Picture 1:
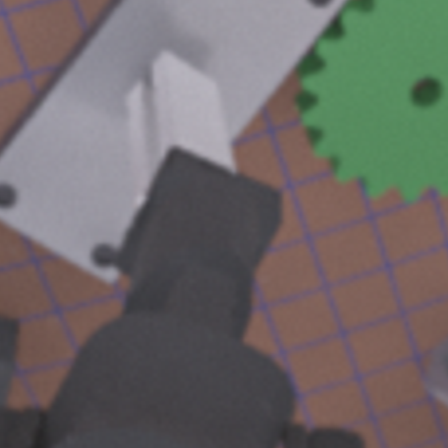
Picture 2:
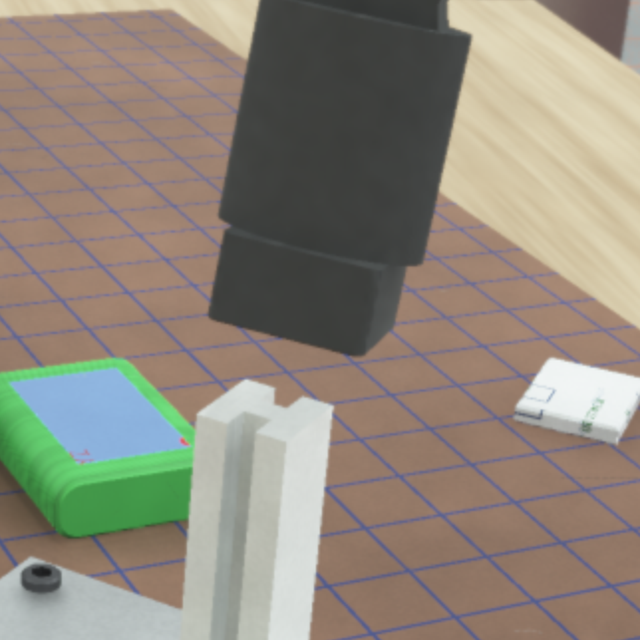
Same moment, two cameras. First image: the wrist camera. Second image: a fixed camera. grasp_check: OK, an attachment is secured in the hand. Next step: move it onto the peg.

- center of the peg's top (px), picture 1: (186, 198)
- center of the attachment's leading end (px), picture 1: (202, 217)
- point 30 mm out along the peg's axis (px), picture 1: (200, 295)
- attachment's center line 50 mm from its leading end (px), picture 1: (174, 370)
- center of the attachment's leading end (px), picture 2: (302, 323)
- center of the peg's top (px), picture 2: (265, 409)
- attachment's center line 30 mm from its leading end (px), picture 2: (352, 82)
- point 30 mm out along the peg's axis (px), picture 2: (285, 183)
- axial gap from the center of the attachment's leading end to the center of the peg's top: 12.5 mm
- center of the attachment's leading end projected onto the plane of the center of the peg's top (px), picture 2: (293, 415)
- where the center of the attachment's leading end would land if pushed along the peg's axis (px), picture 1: (196, 180)
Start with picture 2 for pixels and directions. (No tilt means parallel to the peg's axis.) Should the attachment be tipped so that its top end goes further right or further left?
left
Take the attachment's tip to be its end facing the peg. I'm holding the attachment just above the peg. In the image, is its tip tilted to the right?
No
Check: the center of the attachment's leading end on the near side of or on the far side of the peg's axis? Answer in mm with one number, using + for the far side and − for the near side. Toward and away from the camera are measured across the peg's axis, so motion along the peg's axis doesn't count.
-0.9
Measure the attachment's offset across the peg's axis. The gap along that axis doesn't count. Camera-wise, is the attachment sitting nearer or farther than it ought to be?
nearer
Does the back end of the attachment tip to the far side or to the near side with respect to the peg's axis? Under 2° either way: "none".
far side
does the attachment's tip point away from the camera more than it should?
no
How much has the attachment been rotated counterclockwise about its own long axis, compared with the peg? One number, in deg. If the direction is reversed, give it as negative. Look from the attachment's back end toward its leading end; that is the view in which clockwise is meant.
11.7
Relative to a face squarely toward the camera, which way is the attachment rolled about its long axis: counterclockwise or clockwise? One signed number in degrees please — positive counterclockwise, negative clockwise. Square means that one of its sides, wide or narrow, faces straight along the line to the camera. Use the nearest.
-11.4
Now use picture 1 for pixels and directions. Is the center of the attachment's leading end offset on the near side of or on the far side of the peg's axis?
near side
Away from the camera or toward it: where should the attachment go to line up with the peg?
Away from it
